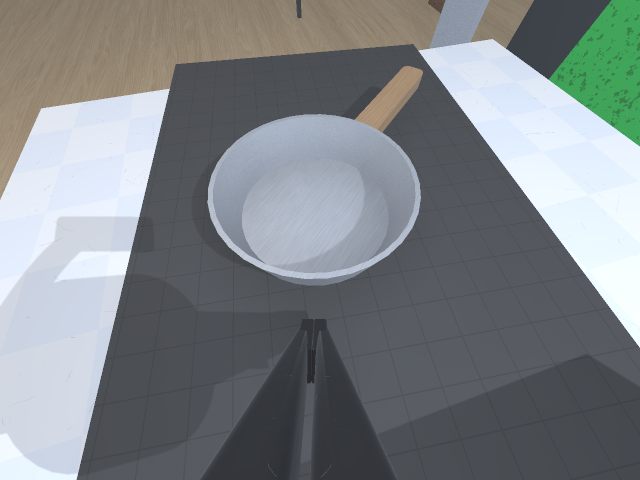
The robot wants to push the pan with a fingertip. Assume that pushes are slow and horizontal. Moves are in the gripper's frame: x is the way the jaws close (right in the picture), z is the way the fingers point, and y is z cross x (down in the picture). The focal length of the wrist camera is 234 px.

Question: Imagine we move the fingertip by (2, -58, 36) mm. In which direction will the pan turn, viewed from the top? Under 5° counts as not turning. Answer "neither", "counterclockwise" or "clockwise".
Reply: neither

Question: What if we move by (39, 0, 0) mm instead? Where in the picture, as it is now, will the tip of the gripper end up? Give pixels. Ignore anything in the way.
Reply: (377, 333)
